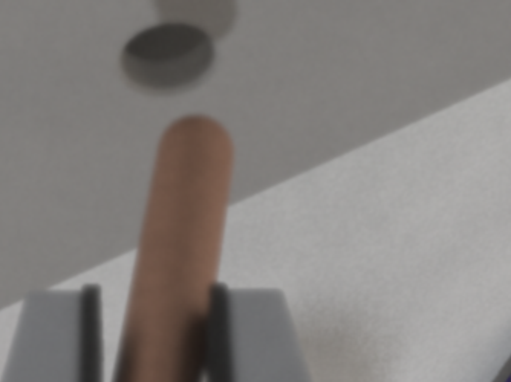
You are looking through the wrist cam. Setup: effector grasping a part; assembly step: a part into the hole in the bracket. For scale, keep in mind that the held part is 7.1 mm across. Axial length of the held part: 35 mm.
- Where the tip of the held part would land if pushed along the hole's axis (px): (190, 69)
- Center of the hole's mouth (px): (168, 60)
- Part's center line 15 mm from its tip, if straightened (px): (226, 259)
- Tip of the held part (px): (200, 123)

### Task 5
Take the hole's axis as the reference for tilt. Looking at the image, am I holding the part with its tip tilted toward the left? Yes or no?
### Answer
No

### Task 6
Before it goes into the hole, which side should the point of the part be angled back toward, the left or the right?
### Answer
It should be angled back toward the left.
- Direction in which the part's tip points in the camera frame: [0.16, -0.65, 0.74]
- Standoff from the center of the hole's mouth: 6.8 mm

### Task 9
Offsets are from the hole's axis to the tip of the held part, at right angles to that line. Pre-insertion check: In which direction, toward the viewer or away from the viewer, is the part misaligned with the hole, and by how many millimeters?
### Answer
Away from the viewer, 1.9 mm

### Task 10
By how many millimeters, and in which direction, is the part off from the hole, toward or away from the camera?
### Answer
1.9 mm away from the camera
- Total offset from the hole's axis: 2.7 mm
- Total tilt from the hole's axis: 16°
